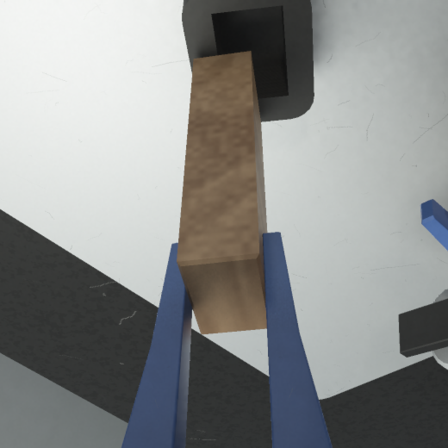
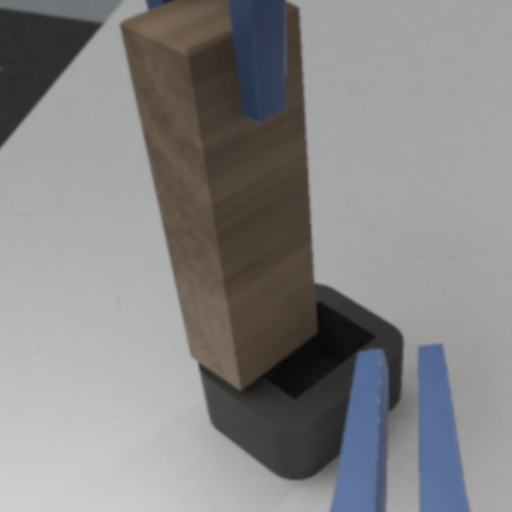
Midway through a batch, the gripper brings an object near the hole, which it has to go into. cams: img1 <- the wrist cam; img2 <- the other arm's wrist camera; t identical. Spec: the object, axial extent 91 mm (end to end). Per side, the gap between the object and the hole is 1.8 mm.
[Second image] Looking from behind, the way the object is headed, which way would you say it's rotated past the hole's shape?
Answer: Counterclockwise.
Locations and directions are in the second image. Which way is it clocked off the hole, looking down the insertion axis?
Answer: Counterclockwise
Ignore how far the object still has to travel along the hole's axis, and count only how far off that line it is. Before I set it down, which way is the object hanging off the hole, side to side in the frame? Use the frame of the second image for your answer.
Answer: Left
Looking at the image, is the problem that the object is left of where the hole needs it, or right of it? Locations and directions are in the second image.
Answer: It's left of it.
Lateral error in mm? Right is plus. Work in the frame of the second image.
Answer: -14.2 mm
